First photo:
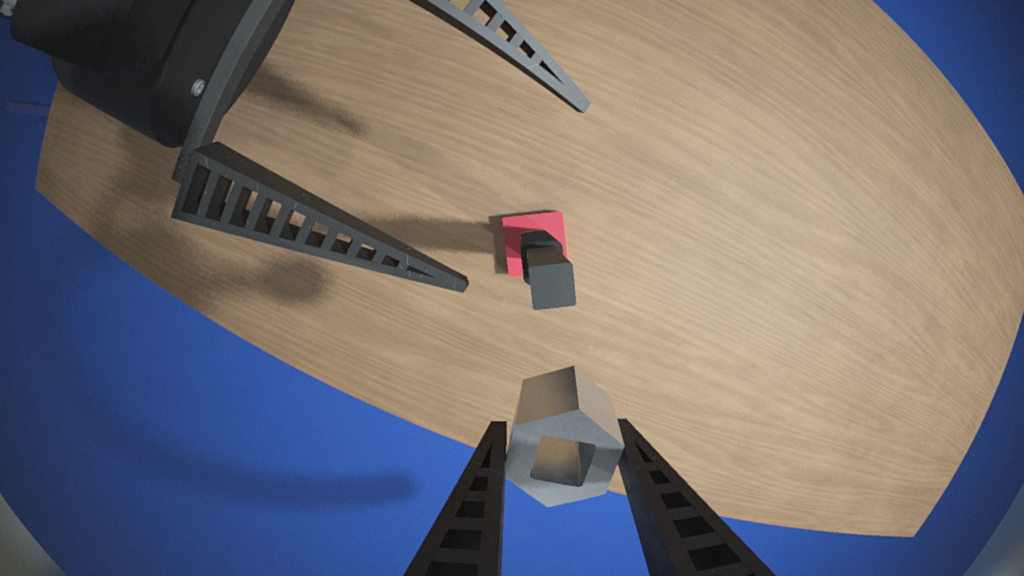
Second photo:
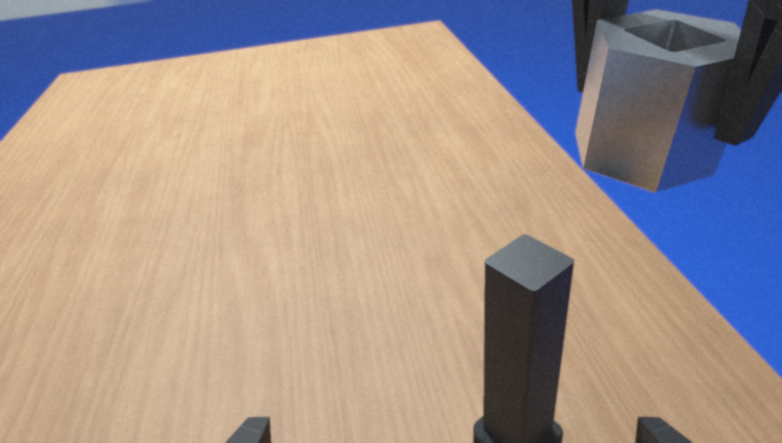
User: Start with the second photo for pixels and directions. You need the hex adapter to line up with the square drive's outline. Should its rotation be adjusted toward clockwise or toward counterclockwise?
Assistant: It should be adjusted toward counterclockwise.

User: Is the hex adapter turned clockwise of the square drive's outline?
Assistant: Yes.

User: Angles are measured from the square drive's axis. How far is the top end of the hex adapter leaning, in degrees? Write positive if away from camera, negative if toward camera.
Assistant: -2°

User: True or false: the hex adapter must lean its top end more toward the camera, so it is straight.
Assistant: False

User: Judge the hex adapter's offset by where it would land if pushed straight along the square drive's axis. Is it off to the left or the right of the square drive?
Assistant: right

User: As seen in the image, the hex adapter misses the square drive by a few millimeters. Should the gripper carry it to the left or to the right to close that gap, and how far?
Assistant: To the left, 19 mm

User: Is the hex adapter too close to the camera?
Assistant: No.

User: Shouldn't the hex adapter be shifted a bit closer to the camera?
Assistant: Yes

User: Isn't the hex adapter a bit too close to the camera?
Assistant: No

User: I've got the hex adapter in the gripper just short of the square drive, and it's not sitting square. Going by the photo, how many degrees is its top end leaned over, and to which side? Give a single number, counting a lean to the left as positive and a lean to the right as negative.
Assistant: -4°
